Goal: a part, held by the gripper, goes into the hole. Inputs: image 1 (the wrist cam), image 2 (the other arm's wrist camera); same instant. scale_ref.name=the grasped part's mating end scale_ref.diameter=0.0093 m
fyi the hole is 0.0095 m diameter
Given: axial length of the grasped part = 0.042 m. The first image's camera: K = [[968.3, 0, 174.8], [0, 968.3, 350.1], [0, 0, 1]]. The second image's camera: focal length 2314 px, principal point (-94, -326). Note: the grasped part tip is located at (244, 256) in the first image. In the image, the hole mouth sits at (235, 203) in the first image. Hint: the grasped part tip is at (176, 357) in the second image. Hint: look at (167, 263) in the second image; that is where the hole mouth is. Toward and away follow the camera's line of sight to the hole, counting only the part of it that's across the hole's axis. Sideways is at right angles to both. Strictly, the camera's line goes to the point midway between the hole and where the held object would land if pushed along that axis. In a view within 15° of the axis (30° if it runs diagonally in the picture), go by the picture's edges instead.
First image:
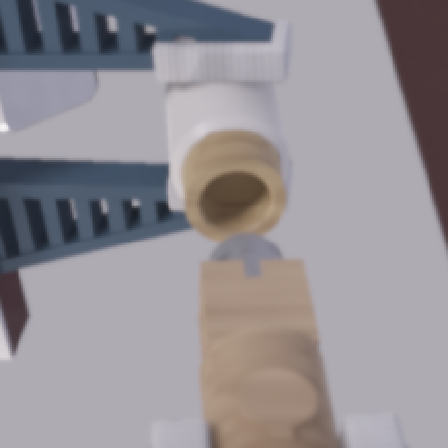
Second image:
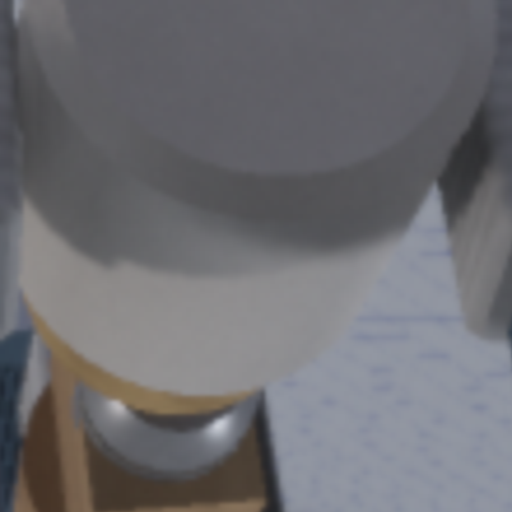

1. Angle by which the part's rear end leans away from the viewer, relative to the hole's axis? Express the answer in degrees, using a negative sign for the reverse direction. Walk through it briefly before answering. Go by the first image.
If it were straight, the part would be seen about 39° from end-on
It's seen about 39° from end-on
Its rear end leans 39 - 39 = 0°
=> 0
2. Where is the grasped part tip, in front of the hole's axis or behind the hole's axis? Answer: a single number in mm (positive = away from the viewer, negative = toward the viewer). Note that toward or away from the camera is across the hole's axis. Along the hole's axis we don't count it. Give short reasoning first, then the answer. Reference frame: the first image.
The first image: leading end at (244, 256), hole at (235, 203)
The second image: leading end at (176, 357), hole at (167, 263)
Let g be the gap along the axis, d the offset away from the first image's camera, and s the offset to the right in the first image
s ≈ 0.0 mm
In the first image it looks 6.6 mm out along the axis: 0.59 g + 0.81 d = 6.6
In the second image it looks 2.0 mm across the axis (right is positive): -0.96 d - 0.28 s = 2.0
Solving: g = 14.0 mm, d = -2.1 mm
=> -2.1
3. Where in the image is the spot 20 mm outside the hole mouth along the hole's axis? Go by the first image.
(251, 302)
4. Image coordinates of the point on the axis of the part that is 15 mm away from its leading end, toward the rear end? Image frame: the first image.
(256, 342)
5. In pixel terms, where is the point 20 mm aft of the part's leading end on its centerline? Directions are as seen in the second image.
(137, 461)
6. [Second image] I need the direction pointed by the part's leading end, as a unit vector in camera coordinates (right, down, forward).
[0.02, -0.55, -0.84]
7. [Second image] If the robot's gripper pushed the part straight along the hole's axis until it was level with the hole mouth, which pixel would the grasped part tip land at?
(211, 268)
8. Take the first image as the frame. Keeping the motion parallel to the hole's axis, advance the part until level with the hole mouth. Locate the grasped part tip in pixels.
(233, 190)
